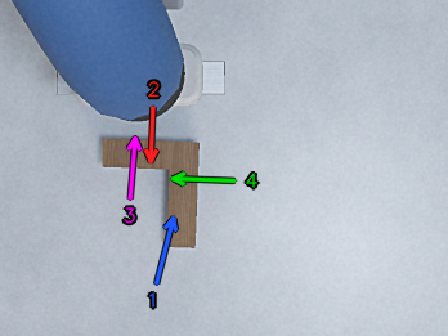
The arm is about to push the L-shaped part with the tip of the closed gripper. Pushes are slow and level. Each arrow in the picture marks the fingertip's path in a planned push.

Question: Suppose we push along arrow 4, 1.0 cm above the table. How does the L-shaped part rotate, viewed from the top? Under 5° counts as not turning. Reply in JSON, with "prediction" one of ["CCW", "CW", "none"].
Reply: {"prediction": "none"}
